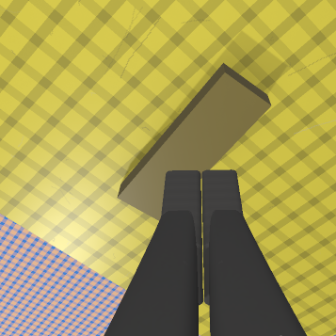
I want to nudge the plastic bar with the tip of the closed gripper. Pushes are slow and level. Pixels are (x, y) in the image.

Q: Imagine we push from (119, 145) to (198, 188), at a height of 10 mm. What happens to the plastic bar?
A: It slides, and turns counterclockwise by about 45° (seen from above).
